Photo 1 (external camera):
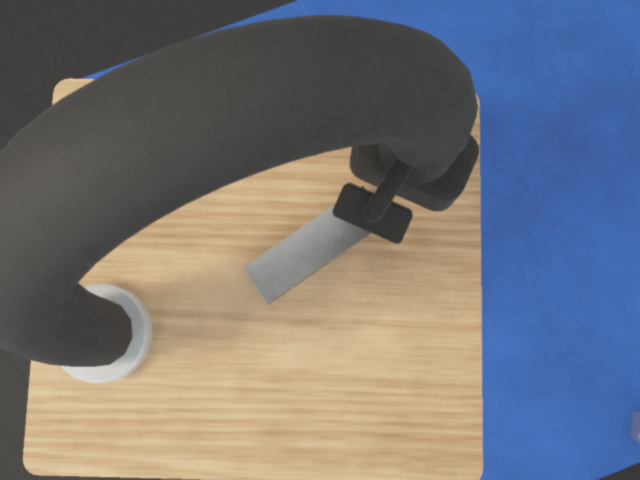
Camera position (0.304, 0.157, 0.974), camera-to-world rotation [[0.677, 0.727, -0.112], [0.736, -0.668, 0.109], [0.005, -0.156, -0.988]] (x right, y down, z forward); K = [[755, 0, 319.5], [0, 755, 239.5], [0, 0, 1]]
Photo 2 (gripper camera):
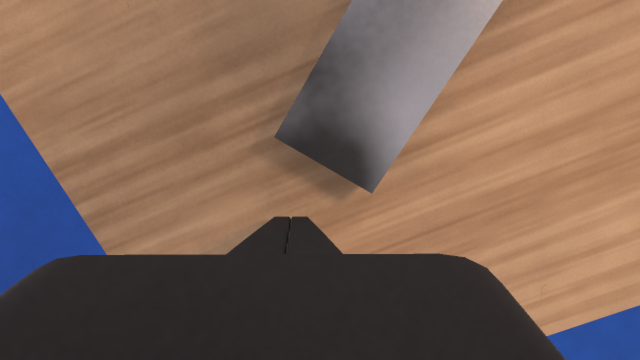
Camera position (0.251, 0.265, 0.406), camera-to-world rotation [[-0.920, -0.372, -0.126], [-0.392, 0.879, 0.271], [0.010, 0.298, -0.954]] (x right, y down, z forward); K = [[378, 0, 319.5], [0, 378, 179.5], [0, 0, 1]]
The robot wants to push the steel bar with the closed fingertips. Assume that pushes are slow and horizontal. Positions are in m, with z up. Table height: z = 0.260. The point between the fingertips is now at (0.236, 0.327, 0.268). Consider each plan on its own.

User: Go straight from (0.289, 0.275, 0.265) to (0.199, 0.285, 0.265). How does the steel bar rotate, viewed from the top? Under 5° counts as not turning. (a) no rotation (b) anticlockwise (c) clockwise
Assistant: b

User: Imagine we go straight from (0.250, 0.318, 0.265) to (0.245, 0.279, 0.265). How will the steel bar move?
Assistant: It slides along with almost no turn.

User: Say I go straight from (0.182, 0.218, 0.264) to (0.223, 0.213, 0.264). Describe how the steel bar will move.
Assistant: It slides, and turns counterclockwise by about 25° (seen from above).

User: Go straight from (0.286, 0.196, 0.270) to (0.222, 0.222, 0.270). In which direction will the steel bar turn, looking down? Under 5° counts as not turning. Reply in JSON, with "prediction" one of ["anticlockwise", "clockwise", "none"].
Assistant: {"prediction": "clockwise"}

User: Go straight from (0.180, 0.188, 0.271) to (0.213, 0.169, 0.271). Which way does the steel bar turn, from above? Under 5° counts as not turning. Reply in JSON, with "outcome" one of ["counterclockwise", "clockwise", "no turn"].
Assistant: {"outcome": "counterclockwise"}

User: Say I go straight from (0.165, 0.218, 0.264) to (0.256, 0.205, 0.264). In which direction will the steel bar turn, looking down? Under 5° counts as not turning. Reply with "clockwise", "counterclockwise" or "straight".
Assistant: counterclockwise
